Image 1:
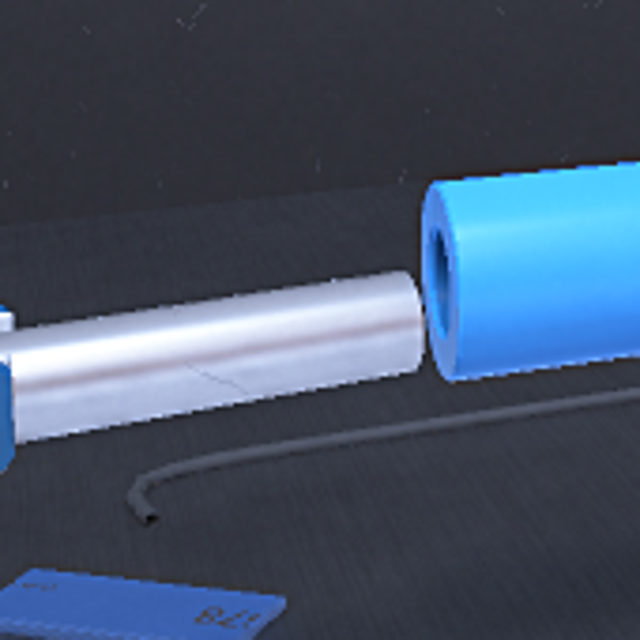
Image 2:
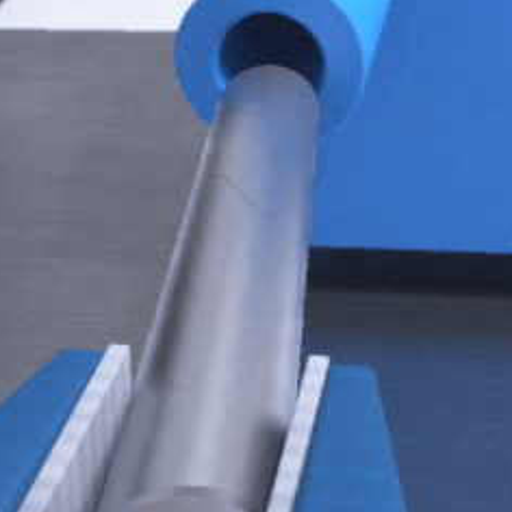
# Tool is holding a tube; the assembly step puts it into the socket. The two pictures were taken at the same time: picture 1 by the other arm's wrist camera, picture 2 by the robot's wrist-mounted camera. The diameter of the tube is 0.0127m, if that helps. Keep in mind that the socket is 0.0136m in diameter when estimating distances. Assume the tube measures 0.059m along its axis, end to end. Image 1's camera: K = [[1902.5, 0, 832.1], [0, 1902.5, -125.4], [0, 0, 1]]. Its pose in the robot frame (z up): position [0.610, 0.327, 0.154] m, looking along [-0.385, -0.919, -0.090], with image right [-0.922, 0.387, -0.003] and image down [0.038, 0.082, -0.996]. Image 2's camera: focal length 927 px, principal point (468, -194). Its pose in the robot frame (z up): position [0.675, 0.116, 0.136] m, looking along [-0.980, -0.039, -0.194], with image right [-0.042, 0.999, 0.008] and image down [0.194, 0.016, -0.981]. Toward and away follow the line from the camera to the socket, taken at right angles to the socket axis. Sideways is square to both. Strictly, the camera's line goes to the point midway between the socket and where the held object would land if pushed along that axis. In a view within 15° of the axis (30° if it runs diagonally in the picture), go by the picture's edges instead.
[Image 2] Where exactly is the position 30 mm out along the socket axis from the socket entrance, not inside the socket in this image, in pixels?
(191, 206)
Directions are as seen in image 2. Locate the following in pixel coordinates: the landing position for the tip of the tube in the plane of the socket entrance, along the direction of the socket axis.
(276, 94)
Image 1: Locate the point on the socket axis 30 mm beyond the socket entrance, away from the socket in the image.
(194, 310)
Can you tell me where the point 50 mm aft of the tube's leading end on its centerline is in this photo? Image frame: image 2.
(204, 456)
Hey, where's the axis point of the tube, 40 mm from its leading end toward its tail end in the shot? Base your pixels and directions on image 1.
(76, 376)
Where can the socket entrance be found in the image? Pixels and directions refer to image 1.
(438, 281)
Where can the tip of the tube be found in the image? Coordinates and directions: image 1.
(407, 320)
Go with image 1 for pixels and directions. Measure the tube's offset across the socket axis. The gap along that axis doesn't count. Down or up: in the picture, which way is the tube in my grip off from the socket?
down
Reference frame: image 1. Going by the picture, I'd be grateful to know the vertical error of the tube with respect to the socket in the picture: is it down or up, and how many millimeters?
Down, 4 mm
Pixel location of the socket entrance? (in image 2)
(269, 63)
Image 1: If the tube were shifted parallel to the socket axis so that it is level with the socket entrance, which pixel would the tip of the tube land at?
(440, 316)
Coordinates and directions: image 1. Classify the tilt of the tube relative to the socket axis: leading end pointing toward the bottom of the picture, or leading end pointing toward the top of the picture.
Up
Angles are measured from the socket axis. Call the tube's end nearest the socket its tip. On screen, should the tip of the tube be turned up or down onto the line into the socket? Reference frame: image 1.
down
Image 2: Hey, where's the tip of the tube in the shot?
(268, 112)
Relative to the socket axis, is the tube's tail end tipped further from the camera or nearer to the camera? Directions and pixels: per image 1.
Nearer
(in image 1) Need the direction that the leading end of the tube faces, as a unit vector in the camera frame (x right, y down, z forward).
[0.85, -0.04, 0.53]
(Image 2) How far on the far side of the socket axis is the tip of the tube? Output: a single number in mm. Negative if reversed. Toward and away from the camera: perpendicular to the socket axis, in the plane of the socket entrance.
3
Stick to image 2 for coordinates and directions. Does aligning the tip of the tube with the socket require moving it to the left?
Yes
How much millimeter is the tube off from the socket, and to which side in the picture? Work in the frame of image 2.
3 mm to the right
